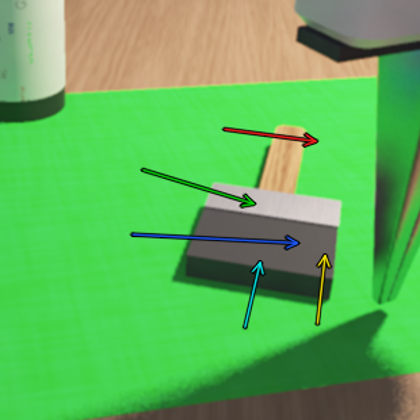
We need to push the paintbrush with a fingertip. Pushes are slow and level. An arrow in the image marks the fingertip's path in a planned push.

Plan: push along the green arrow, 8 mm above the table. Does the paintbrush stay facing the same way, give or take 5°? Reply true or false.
true
